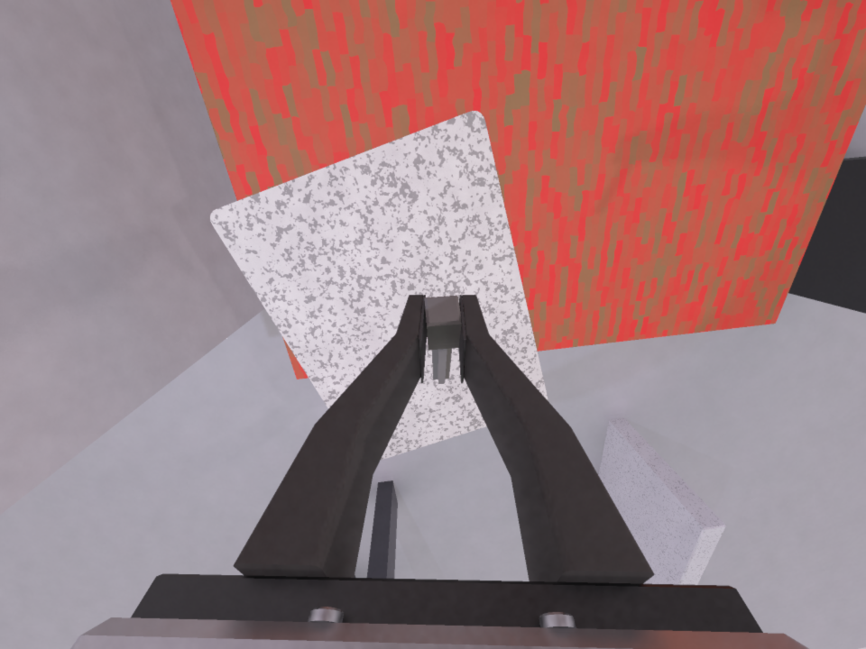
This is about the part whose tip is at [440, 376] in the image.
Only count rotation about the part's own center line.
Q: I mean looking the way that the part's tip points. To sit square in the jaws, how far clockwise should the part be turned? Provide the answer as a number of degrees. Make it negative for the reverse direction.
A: +6
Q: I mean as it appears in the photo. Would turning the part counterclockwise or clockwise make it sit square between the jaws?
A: clockwise
